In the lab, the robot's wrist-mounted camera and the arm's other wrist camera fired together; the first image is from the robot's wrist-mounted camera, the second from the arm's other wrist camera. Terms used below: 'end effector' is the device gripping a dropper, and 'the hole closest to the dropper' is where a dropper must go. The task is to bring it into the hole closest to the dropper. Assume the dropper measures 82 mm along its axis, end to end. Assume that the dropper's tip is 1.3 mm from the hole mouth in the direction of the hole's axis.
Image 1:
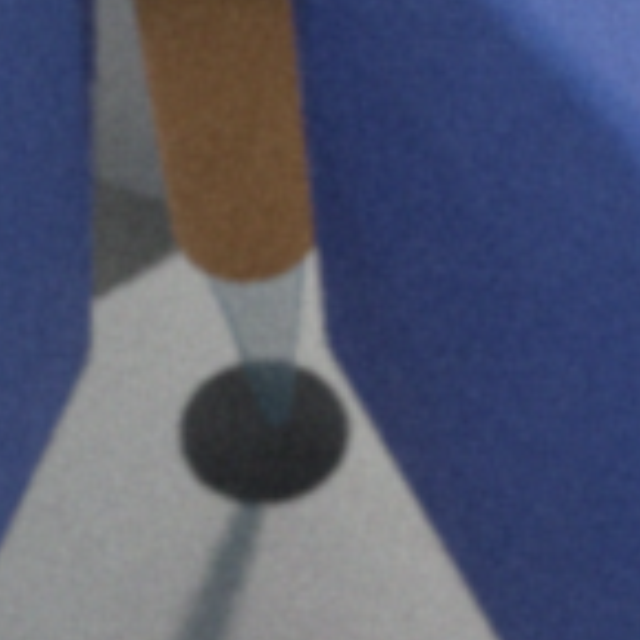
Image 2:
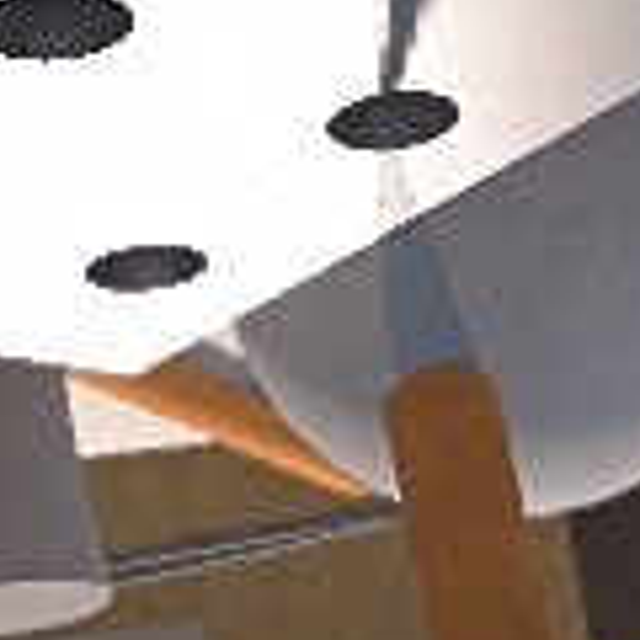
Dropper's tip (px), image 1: (278, 415)
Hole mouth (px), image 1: (264, 431)
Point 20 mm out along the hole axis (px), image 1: (249, 170)
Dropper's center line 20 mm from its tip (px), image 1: (241, 172)
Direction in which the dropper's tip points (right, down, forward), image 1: [0.08, 0.65, 0.76]
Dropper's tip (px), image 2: (384, 143)
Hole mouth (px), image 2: (393, 122)
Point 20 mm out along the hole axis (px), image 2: (446, 439)
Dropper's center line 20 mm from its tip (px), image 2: (451, 453)
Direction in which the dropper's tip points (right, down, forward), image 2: [-0.25, -0.90, 0.35]
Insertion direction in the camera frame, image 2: [-0.20, -0.93, 0.31]
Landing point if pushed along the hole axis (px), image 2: (381, 124)
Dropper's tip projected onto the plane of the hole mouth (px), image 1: (278, 431)
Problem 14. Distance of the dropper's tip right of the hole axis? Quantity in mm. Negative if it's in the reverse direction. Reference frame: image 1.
0.7
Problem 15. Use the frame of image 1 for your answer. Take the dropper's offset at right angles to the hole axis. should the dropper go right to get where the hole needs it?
no
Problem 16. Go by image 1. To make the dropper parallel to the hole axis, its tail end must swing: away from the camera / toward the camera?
Away
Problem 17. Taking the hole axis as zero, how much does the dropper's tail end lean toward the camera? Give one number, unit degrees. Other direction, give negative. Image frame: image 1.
3
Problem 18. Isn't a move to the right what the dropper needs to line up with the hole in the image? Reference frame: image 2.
Yes
